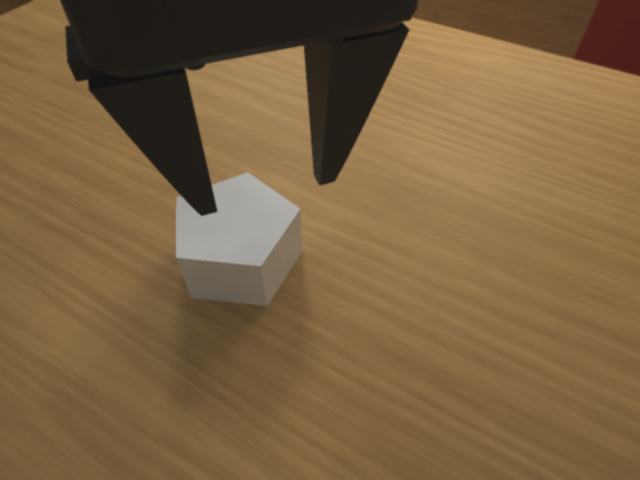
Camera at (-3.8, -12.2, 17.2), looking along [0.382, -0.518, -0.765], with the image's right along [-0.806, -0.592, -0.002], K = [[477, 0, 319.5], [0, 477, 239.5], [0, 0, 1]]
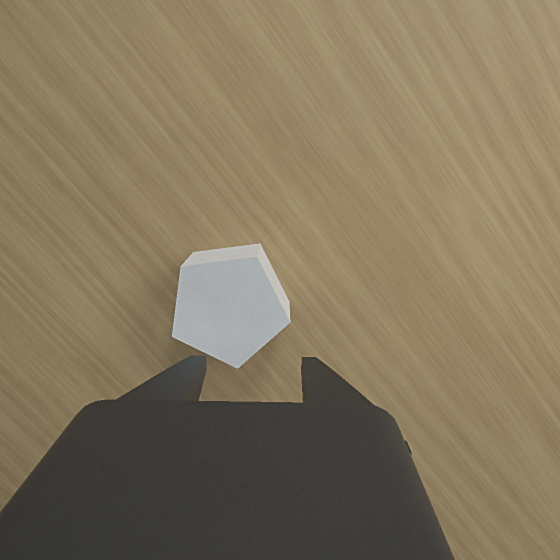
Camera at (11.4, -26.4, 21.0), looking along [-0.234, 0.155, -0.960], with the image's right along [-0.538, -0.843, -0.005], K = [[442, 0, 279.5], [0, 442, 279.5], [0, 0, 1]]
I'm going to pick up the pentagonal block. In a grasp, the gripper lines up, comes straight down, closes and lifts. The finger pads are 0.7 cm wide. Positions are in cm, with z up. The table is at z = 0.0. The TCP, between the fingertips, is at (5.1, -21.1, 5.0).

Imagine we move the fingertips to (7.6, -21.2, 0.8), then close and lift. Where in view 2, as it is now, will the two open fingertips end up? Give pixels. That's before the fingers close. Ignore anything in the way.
(191, 281) and (270, 282)

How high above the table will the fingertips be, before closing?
0.8 cm

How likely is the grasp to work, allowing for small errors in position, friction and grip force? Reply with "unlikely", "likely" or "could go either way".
unlikely
